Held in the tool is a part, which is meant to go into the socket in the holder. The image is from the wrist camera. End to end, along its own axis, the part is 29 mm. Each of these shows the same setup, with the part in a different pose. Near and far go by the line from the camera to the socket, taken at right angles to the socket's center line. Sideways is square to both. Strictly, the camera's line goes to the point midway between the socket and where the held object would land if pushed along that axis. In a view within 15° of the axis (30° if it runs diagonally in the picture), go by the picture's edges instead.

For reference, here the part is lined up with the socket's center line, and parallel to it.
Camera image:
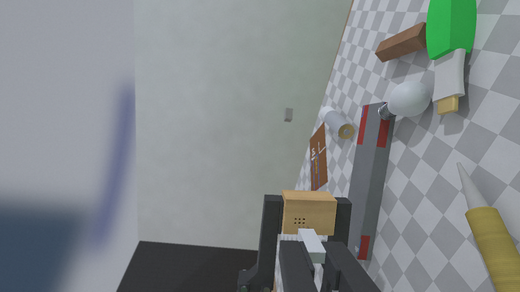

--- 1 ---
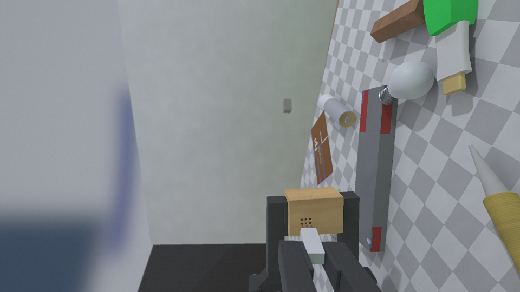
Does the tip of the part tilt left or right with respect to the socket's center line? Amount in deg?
right, 4.9°
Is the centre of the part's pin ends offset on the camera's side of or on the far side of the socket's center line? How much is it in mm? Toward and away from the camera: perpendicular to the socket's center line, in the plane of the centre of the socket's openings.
far side, 2.1 mm
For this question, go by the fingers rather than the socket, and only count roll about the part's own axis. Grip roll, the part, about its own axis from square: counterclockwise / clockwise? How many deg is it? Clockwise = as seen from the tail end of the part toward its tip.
counterclockwise, 4.5°
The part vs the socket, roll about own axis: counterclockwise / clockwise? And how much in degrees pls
clockwise, 1.4°
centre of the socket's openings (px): (306, 221)
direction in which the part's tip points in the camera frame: [0.04, -0.20, 0.98]
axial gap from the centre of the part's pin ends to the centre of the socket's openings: 2.3 mm

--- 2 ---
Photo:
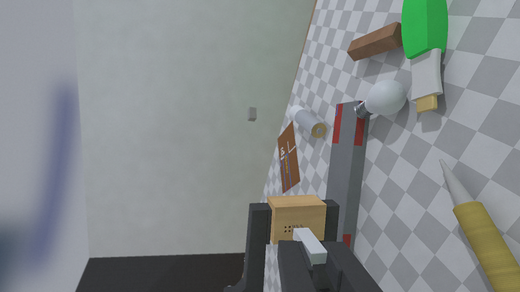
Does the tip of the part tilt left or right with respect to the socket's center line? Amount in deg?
right, 1.6°
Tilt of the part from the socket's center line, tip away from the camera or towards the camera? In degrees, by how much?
towards, 2.0°
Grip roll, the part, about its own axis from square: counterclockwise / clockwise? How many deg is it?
clockwise, 0.4°
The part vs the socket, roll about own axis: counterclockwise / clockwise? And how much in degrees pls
clockwise, 1.1°
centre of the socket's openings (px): (289, 229)
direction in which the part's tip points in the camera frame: [-0.22, -0.20, 0.96]
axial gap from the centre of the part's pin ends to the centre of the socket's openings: 1.6 mm

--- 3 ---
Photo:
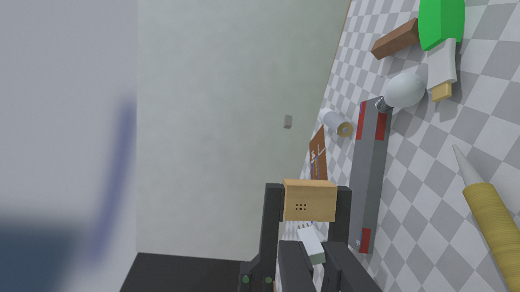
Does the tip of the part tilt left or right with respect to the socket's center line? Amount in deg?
right, 3.5°
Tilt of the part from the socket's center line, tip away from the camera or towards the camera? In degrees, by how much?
towards, 5.5°
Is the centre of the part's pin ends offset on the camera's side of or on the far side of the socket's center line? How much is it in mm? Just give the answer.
far side, 5.7 mm
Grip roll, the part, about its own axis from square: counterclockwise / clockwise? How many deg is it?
counterclockwise, 16.7°
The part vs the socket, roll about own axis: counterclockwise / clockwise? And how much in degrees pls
counterclockwise, 16.7°
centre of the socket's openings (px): (300, 207)
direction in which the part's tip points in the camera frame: [-0.05, -0.21, 0.98]
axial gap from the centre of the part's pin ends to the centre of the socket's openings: 12.5 mm
